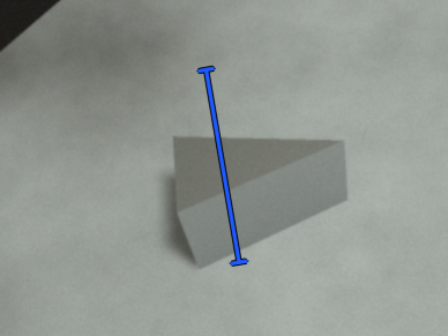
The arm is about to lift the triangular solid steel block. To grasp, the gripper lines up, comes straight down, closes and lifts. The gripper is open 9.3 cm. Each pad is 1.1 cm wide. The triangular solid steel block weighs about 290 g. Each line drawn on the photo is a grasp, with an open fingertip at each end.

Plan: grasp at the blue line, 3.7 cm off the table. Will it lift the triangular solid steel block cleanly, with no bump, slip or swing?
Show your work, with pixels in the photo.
Open fingertips: (206, 69) and (239, 262)
Way in: clear.
Between the pads: nothing. They close 0.2 cm short of it.
Answer: No.
